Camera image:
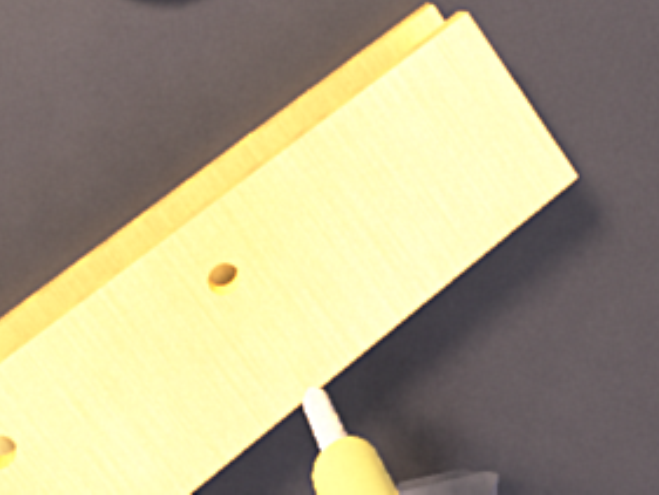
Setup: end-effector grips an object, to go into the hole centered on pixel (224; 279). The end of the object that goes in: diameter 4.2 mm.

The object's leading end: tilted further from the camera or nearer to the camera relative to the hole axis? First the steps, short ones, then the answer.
If it were straight, the object would be seen about 26° from end-on
It's seen about 21° from end-on
Its back end leans 26 - 21 = 5° nearer to the camera, so its leading end points further from the camera
So: Further
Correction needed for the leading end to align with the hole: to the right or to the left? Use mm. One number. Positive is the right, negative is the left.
-8.8
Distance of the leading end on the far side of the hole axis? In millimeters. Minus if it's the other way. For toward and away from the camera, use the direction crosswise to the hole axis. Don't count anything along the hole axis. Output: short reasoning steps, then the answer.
Leading end at [310, 388], hole at [224, 279]
Gap along the axis ≈ 0.2 mm
Pushed straight in, it lands at [309, 388]
Its miss has a component of 132.9 px further from the camera
Scale that way ≈ 5.65 px/mm
Offset = 132.9 / 5.65 = 23.5 mm
So: 23.5
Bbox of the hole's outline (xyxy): [207, 262, 240, 295]
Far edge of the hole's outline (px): [228, 294]
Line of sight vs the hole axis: 19°
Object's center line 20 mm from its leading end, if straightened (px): [330, 445]
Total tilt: 6°
